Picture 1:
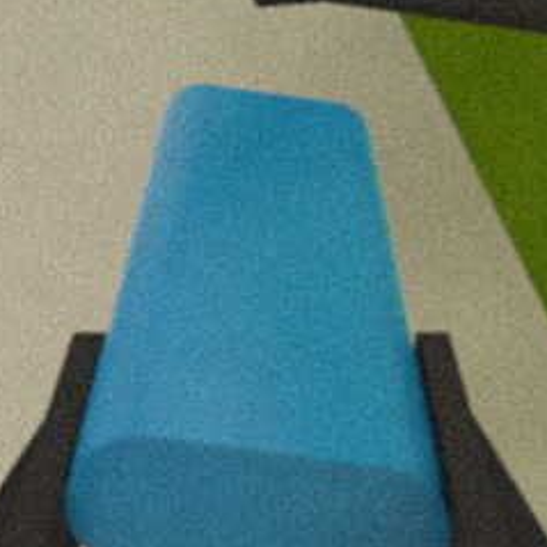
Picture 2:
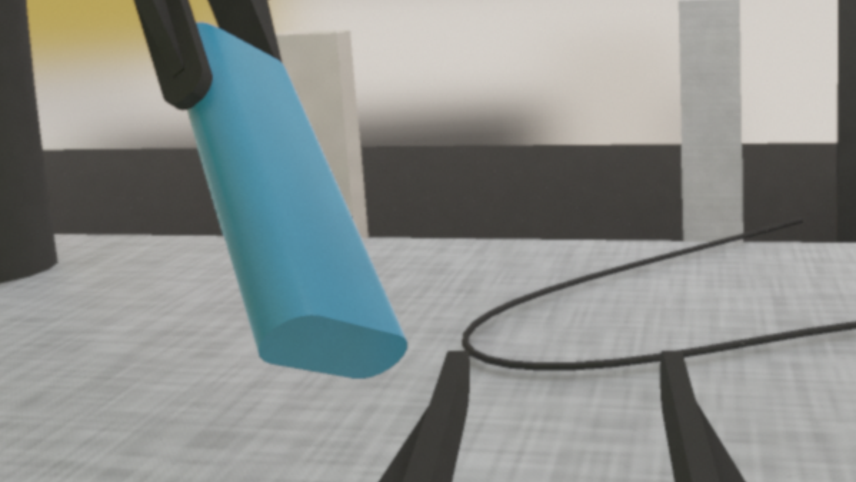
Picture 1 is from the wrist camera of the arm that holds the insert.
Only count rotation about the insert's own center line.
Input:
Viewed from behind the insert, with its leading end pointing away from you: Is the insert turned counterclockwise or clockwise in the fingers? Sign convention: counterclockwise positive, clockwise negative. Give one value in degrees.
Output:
-9

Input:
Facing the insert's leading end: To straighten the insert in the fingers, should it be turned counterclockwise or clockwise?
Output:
clockwise

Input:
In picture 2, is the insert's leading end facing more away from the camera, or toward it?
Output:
toward

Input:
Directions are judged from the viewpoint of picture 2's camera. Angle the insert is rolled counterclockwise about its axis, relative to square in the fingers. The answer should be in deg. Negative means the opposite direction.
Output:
9

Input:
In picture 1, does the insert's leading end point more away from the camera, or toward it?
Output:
away

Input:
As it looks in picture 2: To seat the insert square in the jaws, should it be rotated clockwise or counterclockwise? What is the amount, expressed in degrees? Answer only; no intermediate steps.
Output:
9° clockwise
